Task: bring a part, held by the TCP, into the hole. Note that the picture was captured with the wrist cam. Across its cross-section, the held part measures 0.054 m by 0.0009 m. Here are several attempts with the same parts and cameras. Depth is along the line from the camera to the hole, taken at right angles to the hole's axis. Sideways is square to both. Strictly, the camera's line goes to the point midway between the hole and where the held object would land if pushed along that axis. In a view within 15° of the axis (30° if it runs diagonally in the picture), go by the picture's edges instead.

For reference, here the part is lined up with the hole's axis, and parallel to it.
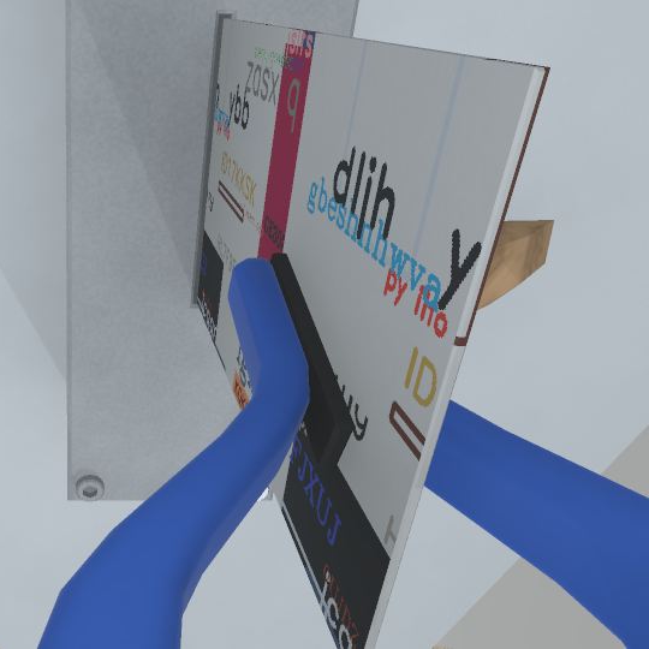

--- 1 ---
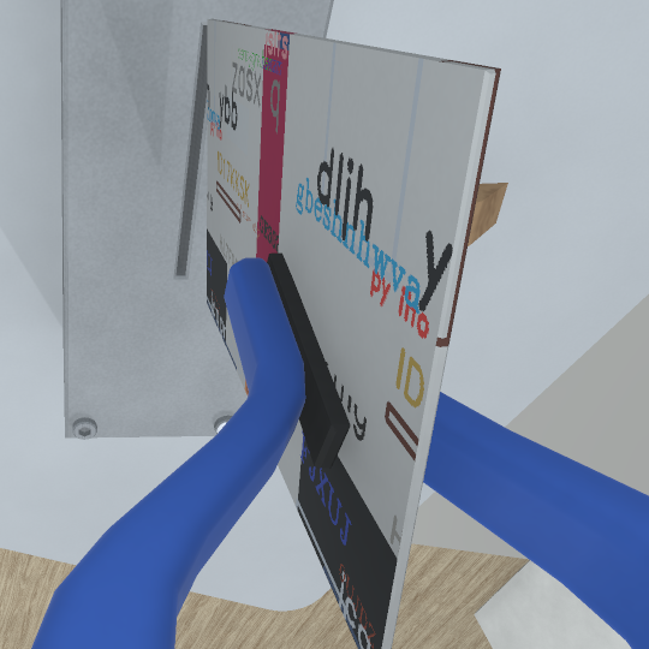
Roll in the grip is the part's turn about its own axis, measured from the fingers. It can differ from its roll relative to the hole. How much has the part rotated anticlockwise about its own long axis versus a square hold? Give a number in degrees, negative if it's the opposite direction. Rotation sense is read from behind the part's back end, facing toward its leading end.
5
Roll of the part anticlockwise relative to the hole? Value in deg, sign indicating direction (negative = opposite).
5
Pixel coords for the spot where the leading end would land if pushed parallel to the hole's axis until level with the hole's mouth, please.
(196, 146)

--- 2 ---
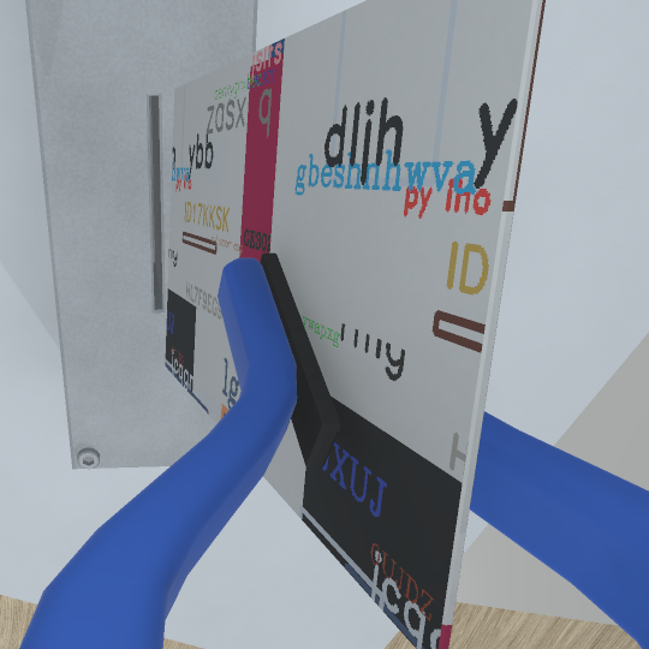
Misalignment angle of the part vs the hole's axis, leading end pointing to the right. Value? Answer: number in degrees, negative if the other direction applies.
-13
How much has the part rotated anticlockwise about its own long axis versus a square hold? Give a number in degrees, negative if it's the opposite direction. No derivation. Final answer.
0
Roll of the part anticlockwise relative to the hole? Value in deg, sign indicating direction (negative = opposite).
-5
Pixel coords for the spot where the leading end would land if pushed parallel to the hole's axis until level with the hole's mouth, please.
(159, 184)

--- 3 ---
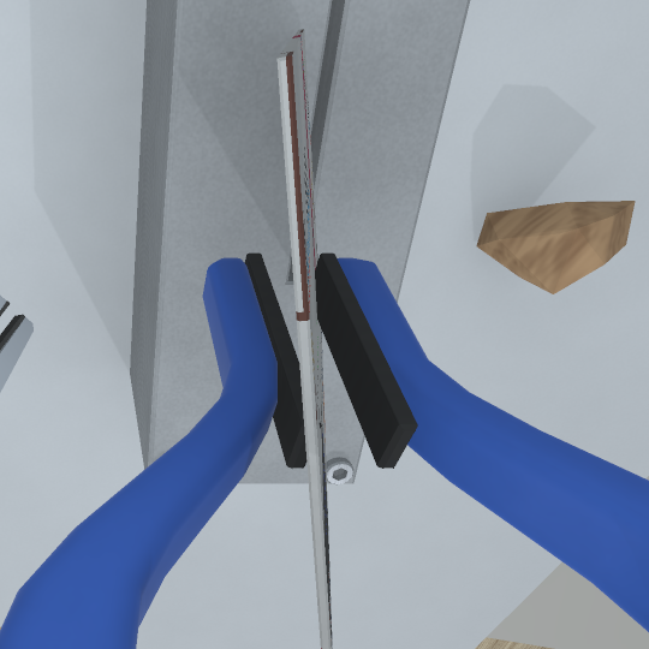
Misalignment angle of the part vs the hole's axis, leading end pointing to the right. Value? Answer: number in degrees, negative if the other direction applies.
18
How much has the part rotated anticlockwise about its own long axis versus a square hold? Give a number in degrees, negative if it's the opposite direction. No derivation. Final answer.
12
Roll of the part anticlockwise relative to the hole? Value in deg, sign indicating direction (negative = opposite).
12
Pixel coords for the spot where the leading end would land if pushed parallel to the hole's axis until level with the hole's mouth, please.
(305, 178)

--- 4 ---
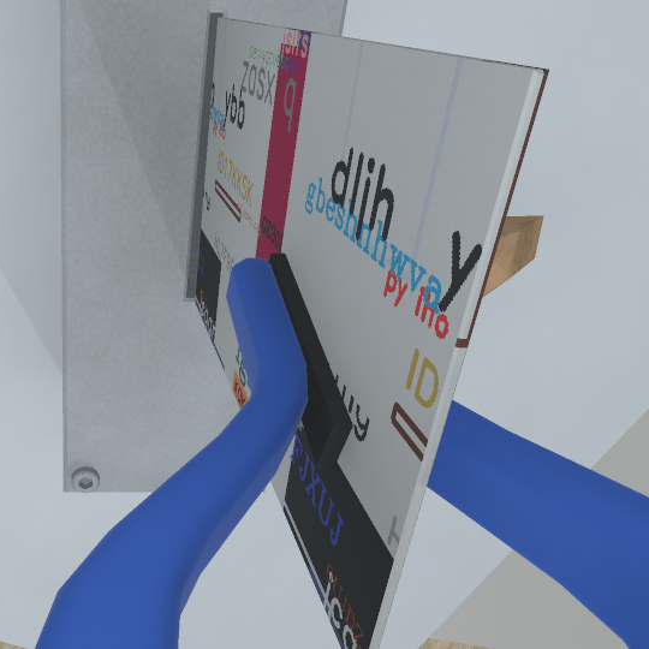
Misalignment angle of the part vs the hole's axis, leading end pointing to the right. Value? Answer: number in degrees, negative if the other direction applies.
-1
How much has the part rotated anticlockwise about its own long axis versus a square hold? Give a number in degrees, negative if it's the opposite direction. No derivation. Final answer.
1
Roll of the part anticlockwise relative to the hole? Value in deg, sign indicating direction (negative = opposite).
1
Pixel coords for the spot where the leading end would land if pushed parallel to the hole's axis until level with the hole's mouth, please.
(204, 169)

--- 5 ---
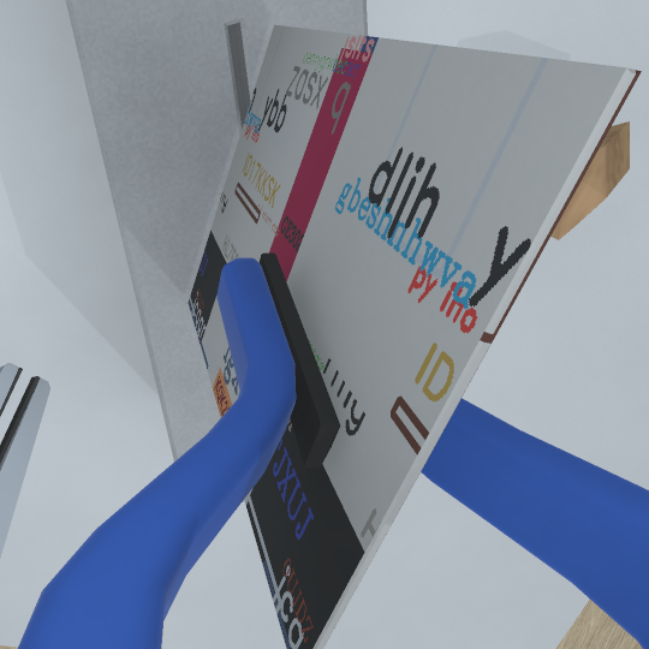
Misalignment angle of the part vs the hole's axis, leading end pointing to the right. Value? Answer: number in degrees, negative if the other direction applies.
2
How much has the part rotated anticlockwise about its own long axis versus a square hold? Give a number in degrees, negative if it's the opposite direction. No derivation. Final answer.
-12
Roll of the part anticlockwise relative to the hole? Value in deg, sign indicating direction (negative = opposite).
-26
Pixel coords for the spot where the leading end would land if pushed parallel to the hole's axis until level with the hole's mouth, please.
(227, 175)

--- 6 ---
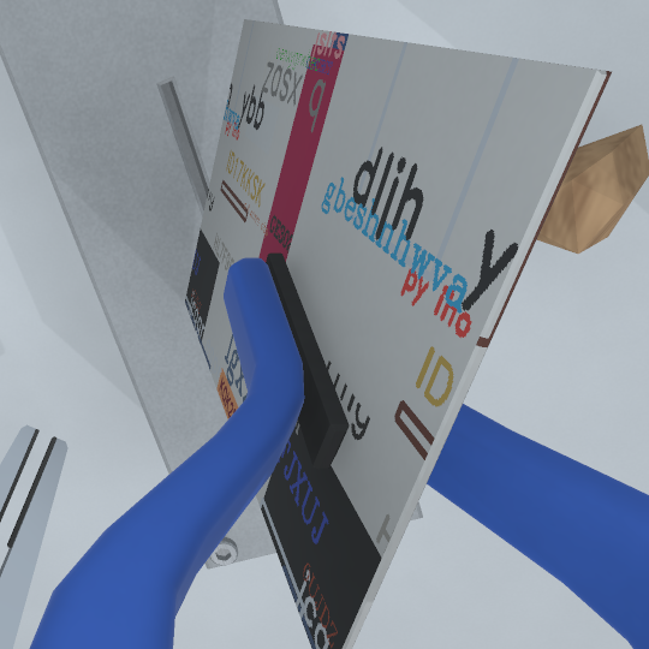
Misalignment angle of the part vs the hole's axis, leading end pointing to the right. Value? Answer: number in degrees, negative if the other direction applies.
-7
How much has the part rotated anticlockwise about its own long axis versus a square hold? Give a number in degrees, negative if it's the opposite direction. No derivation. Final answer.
-7
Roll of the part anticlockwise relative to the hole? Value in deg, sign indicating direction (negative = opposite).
-29
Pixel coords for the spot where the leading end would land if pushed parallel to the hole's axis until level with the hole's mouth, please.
(212, 172)

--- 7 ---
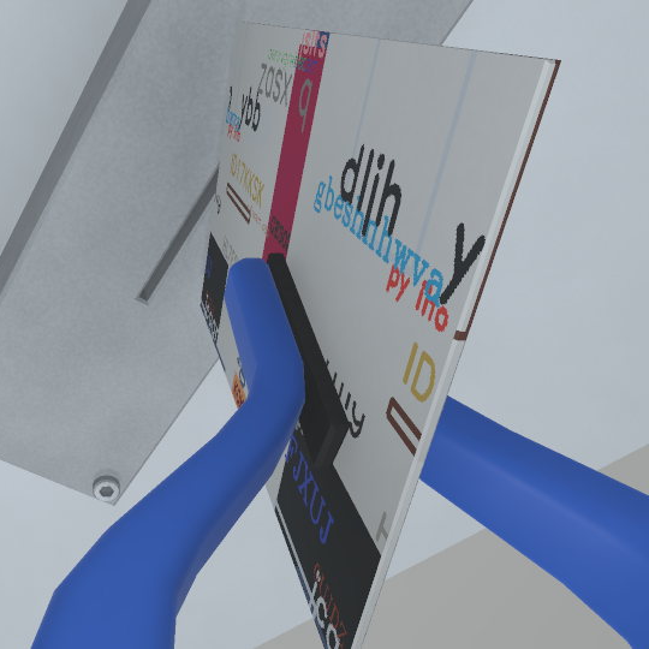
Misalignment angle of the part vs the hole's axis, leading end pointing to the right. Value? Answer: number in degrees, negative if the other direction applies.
1
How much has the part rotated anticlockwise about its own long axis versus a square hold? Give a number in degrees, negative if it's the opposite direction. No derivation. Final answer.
-2
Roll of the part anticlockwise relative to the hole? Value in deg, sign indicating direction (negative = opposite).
25
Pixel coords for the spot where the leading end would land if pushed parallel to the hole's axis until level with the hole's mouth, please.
(216, 172)
